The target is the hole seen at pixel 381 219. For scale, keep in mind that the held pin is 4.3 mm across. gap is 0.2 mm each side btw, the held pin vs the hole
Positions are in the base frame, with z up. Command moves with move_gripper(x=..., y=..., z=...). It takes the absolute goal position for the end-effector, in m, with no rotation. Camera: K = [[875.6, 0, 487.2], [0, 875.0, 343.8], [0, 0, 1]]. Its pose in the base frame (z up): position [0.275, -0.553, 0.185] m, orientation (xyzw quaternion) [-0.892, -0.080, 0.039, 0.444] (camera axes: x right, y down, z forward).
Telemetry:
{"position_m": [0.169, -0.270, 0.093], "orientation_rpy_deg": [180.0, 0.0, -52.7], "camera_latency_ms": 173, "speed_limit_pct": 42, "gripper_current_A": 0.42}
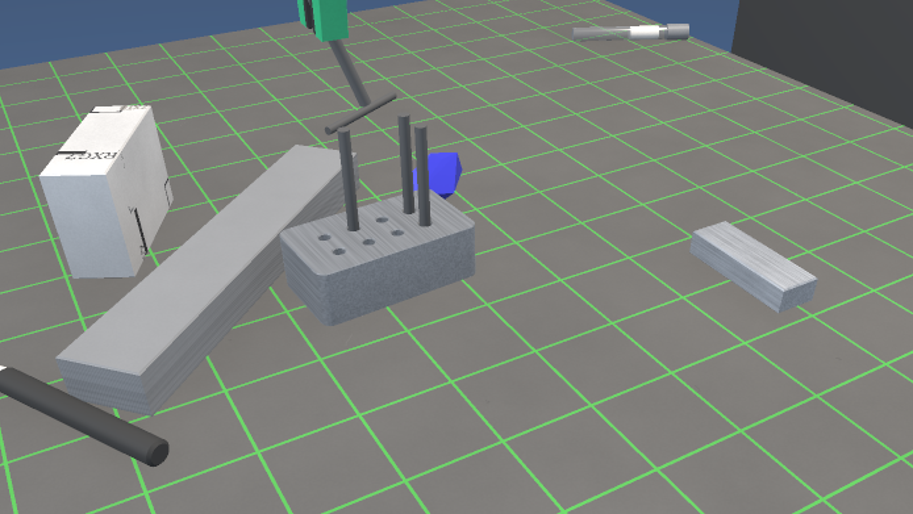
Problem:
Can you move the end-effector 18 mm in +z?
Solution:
move_gripper(x=0.169, y=-0.270, z=0.111)
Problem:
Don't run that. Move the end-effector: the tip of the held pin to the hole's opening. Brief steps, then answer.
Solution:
Now at [0.169, -0.270, 0.093]
Move by [0.003, -0.003, -0.044]
x: 0.169 + 0.003 = 0.172
y: -0.270 - 0.003 = -0.273
z: 0.093 - 0.044 = 0.049
So: move_gripper(x=0.172, y=-0.273, z=0.049)
